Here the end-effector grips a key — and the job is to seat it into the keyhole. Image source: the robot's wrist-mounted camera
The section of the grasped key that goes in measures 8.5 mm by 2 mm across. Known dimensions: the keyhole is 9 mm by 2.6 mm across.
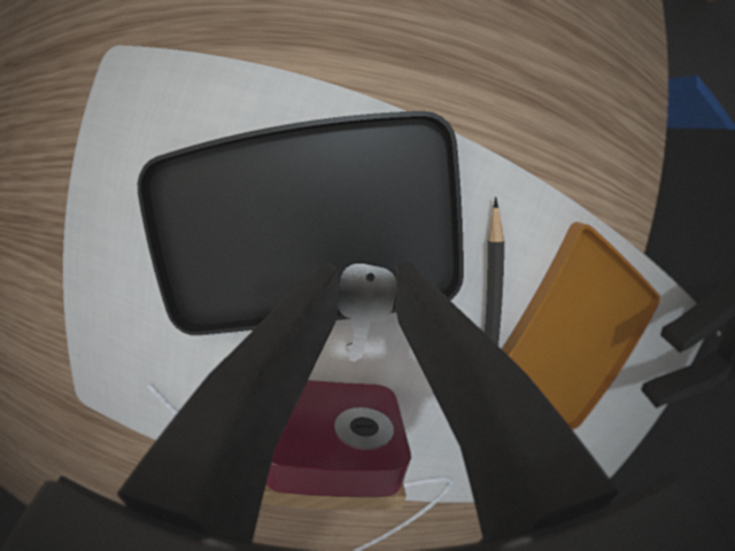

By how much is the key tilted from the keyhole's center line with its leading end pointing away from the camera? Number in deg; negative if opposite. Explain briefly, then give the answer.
Leading end at (352, 360)
30 mm back along its center line: (365, 298)
If it were straight, that would be at (359, 300)
The difference has a component of 3.8 px away from the camera
At about 0.84 px/mm, that's 3.8 / 0.84 = 4.5 mm
Its tail end leans asin(4.5 / 30) = 9° that way, so its leading end points towards the camera
Answer: -9

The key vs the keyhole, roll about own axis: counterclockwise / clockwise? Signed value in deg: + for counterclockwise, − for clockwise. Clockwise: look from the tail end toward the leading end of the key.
-5

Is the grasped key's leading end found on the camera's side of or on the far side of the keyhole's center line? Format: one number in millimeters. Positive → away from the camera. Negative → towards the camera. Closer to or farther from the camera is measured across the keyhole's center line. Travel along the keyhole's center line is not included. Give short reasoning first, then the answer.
Leading end at (352, 360), keyhole at (364, 426)
Gap along the axis ≈ 32.8 mm
Pushed straight in, it lands at (346, 412)
Its miss has a component of 11.6 px away from the camera
Scale that way ≈ 1.31 px/mm
Offset = 11.6 / 1.31 = 8.9 mm
Answer: 8.9

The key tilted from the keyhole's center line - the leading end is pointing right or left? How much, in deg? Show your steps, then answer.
Leading end at (352, 360)
30 mm back along its center line: (365, 298)
If it were straight, that would be at (359, 300)
The difference has a component of 5.5 px right
At about 2.32 px/mm, that's 5.5 / 2.32 = 2.4 mm
Its tail end leans asin(2.4 / 30) = 5° that way, so its leading end points left
Answer: Left, 5°

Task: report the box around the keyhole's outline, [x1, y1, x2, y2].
[355, 424, 373, 428]

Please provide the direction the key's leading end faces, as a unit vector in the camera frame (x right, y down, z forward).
[-0.21, 0.97, 0.16]

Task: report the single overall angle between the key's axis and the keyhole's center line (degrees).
10°
